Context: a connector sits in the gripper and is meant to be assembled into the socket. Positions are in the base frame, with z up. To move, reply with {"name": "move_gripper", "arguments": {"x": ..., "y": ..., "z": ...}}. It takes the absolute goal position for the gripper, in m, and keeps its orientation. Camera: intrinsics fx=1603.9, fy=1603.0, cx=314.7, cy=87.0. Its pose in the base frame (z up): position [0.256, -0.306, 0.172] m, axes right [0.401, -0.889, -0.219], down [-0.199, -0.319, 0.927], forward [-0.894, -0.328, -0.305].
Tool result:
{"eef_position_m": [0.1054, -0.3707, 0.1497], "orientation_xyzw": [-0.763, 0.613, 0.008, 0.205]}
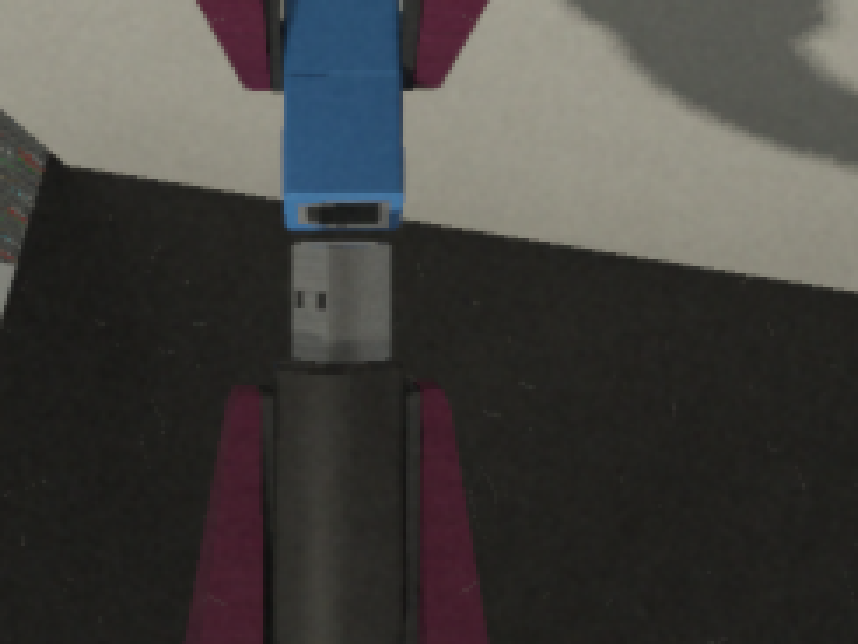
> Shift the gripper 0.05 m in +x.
{"name": "move_gripper", "arguments": {"x": 0.1554, "y": -0.3707, "z": 0.1497}}
